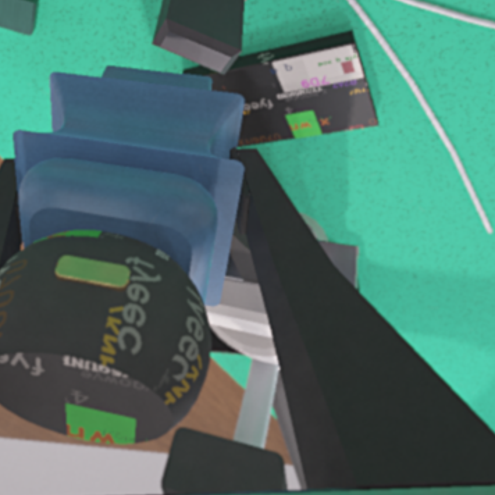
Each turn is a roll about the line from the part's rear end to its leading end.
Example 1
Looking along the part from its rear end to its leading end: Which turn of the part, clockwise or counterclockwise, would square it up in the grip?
counterclockwise
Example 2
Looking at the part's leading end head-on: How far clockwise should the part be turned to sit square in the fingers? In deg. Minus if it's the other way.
+4
